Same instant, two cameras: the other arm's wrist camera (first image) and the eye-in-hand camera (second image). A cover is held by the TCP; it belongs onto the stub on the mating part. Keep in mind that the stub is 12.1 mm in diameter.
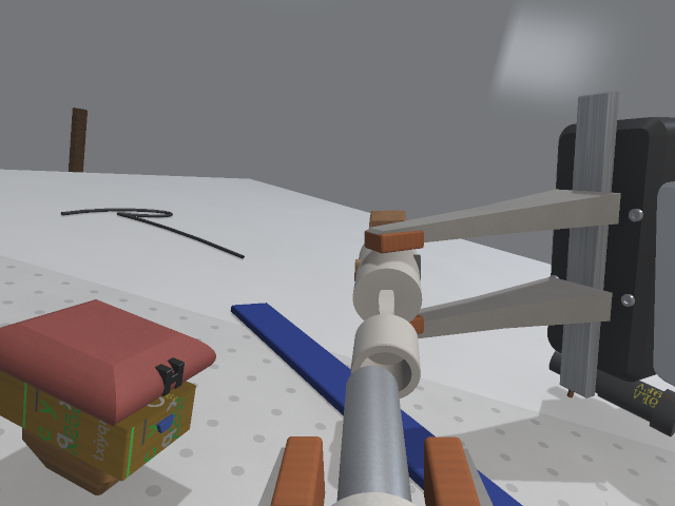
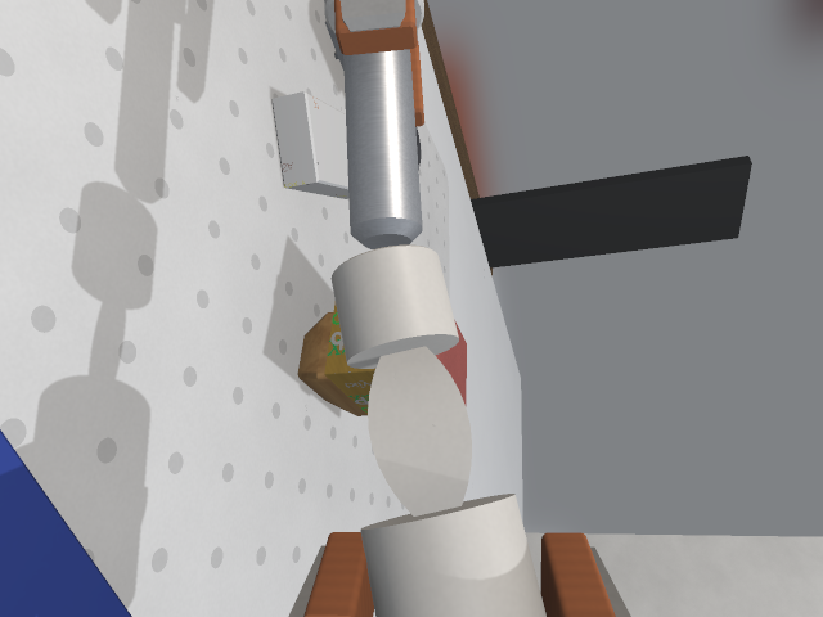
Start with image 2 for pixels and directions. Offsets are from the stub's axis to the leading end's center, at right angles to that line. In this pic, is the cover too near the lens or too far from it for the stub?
Too near
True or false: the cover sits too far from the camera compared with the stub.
False
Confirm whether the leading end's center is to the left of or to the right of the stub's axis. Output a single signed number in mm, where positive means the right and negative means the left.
-0.5
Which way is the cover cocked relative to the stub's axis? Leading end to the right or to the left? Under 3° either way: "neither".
left
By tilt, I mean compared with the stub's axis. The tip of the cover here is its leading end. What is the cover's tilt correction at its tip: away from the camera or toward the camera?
The tip needs 4° toward the camera.
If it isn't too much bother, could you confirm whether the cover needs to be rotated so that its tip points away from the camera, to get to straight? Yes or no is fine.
No
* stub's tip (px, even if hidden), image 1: x=371, y=384
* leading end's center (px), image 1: x=385, y=373
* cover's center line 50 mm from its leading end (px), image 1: x=387, y=281
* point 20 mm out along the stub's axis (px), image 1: x=370, y=346
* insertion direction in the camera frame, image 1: [-0.06, 0.25, -0.97]
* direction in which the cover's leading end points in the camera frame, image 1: [-0.11, 0.40, -0.91]
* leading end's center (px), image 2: x=385, y=268
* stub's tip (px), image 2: x=387, y=242
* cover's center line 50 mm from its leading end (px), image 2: x=459, y=609
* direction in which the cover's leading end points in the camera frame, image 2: [-0.21, -0.93, 0.29]
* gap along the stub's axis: 5.5 mm
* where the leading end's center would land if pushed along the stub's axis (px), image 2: x=383, y=235
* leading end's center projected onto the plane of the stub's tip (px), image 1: x=386, y=385
